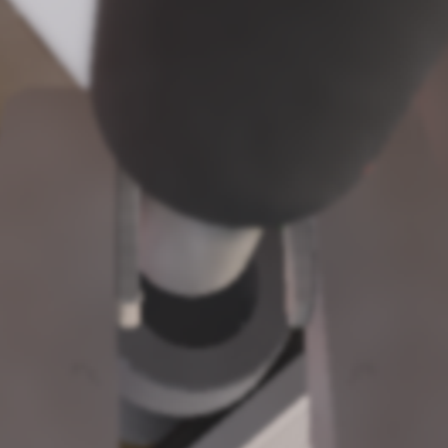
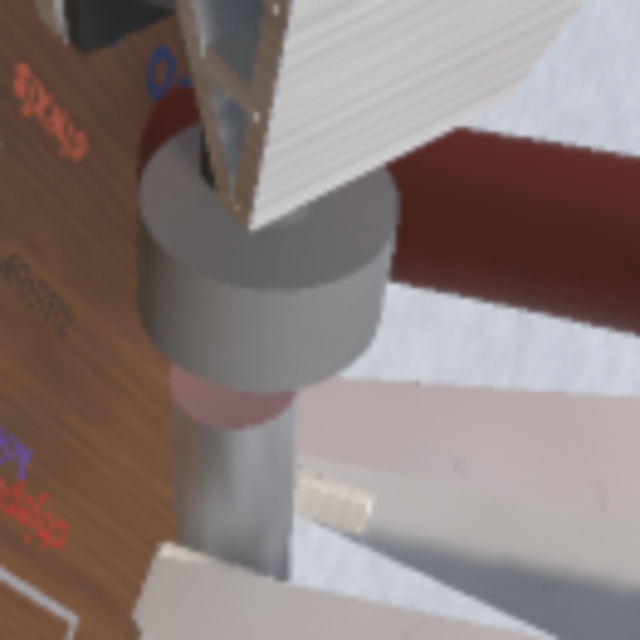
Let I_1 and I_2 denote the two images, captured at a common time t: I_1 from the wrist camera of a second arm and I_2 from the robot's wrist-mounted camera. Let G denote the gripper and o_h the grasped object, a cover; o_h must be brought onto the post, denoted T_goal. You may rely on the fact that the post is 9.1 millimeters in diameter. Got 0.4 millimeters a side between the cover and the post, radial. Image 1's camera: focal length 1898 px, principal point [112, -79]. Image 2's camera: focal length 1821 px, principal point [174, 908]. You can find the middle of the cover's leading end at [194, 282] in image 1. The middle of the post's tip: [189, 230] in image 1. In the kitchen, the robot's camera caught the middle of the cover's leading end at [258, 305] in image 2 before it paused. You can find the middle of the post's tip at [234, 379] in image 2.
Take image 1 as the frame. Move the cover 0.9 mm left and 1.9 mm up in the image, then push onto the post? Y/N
No. Tilt the cover's tail end 3° right and 3° up in the image, pivoting on its leading end. Then make that move, and slide it straight on.
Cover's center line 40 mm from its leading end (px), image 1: [137, 395]
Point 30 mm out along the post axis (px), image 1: [160, 315]
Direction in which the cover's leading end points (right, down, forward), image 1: [0.09, -0.43, -0.90]
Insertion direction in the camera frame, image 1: [0.04, -0.39, -0.92]
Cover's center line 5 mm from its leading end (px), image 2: [264, 244]
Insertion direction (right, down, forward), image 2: [0.02, 0.46, 0.89]
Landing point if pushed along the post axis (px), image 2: [256, 394]
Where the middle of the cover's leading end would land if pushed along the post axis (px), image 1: [203, 257]
